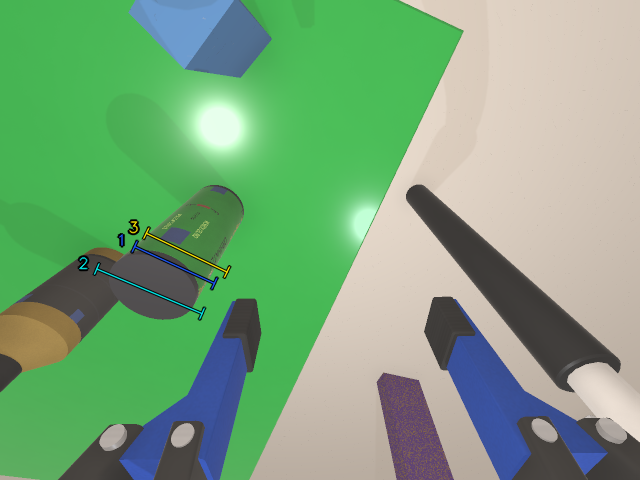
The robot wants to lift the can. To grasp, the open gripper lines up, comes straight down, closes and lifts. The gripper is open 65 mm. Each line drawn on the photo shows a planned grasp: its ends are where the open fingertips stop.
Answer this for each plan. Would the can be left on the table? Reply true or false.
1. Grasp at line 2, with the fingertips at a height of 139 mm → true
